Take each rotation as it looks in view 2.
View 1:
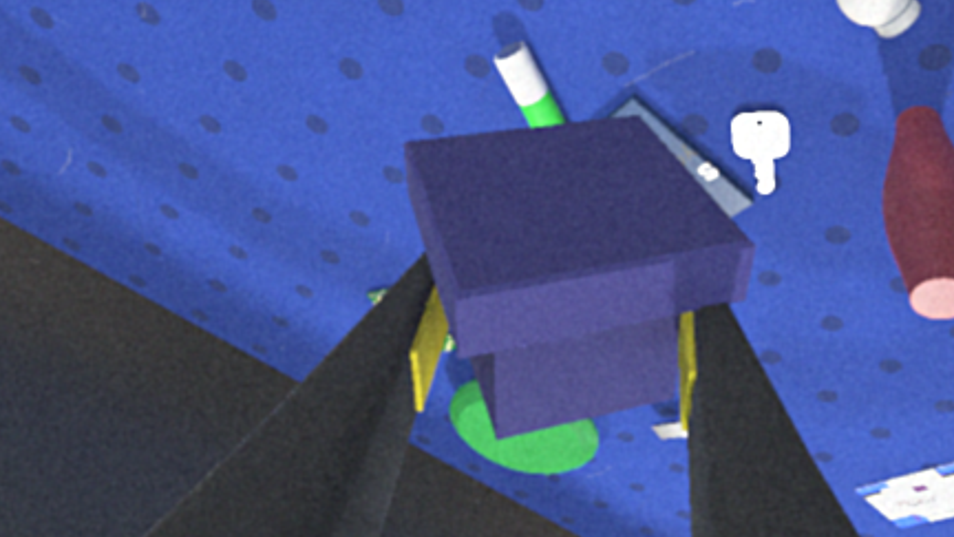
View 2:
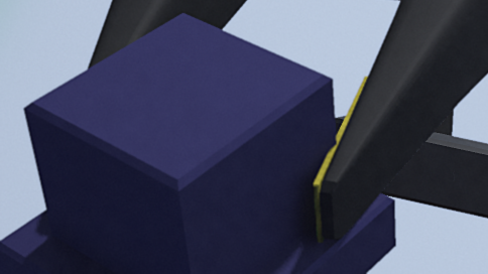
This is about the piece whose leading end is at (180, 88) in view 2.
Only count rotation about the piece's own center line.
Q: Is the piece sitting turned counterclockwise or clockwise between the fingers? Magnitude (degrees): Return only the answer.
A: Clockwise, 23°

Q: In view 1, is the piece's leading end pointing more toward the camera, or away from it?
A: Away
